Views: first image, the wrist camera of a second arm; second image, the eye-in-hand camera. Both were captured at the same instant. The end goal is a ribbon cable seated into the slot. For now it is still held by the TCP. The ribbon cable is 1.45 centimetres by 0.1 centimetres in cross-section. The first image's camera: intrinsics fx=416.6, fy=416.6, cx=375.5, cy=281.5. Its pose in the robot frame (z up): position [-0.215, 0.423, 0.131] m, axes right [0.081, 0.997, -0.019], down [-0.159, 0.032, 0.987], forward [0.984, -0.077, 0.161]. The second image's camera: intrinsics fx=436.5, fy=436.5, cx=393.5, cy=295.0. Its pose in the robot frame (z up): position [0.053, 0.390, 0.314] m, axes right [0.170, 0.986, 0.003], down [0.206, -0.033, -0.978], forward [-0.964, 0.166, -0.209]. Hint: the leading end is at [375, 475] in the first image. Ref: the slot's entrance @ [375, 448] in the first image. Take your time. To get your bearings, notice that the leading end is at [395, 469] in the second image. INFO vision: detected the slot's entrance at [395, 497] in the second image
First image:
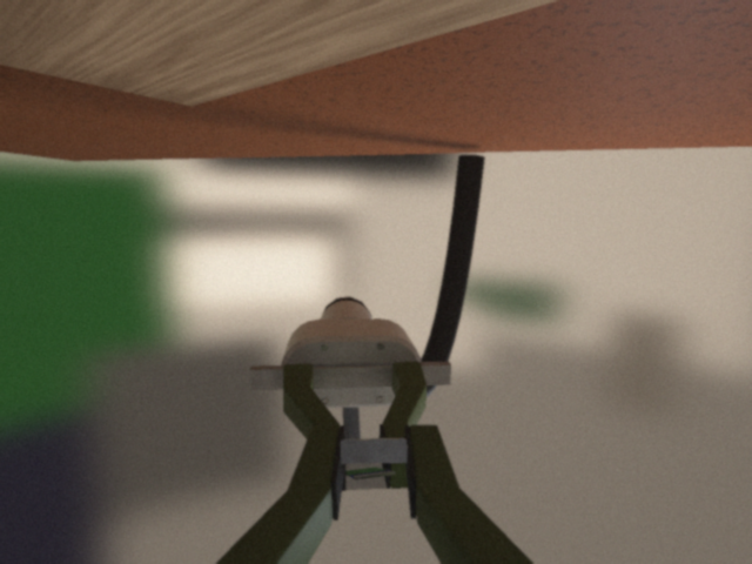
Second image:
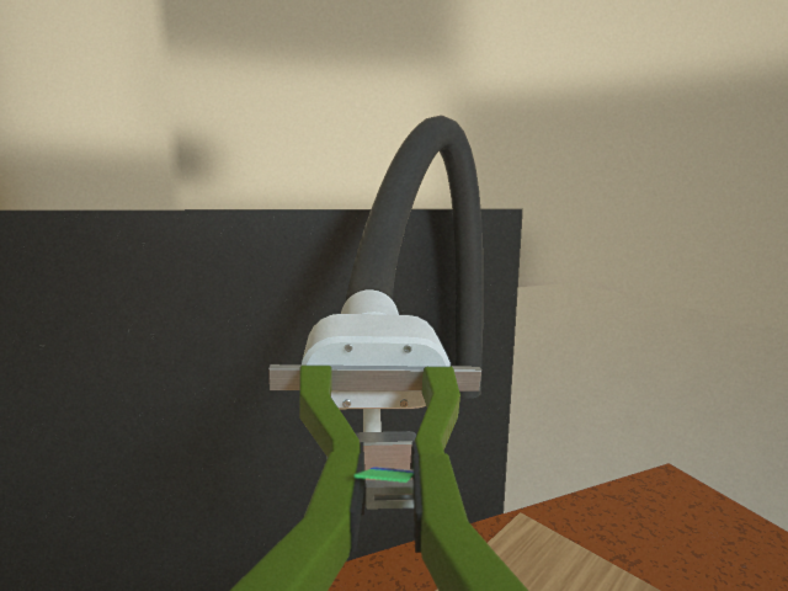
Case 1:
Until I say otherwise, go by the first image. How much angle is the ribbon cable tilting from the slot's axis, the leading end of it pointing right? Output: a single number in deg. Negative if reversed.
14.0

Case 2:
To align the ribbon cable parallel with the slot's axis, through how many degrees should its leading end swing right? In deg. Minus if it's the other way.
-14.0

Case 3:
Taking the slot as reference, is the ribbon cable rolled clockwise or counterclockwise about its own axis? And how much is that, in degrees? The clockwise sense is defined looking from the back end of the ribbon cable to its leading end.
clockwise, 5.0°

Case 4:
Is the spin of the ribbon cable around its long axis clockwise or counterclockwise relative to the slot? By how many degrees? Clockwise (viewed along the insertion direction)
clockwise, 5.0°

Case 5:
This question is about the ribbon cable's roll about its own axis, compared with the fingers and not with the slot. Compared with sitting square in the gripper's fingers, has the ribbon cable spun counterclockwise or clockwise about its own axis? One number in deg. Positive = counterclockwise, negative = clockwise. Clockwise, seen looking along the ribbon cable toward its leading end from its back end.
-3.9

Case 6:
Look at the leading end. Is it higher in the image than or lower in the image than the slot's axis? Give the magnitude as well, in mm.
lower, 9.1 mm

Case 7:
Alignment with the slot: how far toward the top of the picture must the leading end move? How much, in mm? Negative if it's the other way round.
9.1

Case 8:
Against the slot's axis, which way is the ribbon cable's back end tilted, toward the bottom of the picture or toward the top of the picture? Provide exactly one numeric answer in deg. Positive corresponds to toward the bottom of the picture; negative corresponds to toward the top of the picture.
0.9
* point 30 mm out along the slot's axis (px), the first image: [377, 446]
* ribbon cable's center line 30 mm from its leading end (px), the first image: [359, 470]
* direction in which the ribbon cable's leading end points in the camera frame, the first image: [0.22, -0.35, -0.91]
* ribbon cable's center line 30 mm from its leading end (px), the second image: [382, 477]
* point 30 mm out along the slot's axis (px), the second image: [408, 513]
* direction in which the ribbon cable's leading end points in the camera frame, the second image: [0.14, 0.30, 0.94]
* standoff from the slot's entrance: 1.9 mm
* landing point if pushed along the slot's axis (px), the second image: [395, 469]
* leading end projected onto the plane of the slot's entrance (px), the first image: [375, 476]

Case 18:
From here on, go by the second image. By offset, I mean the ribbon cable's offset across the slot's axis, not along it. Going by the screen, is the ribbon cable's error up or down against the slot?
The error is up on the screen.
